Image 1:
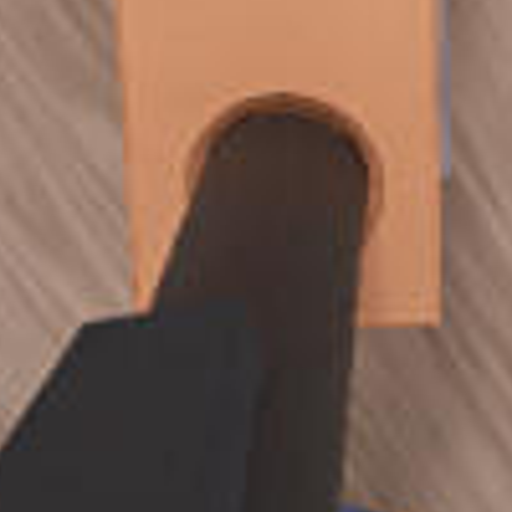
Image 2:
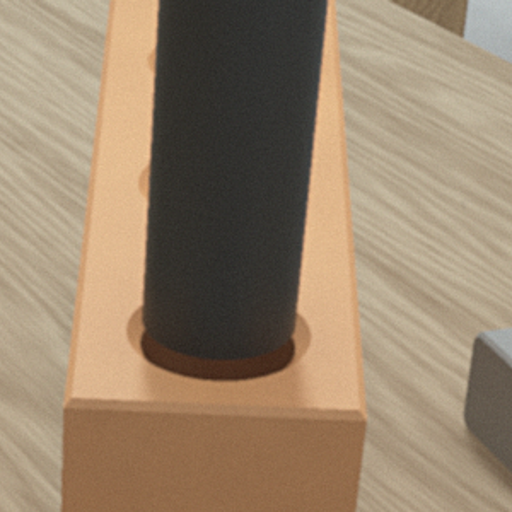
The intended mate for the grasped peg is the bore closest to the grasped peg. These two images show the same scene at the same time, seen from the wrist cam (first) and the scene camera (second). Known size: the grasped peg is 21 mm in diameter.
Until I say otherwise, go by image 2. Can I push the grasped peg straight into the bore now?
Yes. It's lined up and straight, so push it straight in.
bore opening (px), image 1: [284, 189]
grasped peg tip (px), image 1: [282, 193]
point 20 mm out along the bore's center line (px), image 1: [270, 248]
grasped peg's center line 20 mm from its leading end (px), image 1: [269, 252]
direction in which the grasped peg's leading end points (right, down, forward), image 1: [0.00, -0.24, 0.97]
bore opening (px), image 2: [218, 332]
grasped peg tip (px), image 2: [218, 320]
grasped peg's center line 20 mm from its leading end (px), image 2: [228, 187]
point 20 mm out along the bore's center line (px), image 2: [228, 200]
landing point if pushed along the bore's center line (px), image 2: [217, 332]
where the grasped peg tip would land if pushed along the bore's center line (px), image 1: [283, 188]
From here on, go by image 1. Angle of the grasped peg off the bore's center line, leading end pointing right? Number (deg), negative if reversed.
-0.1
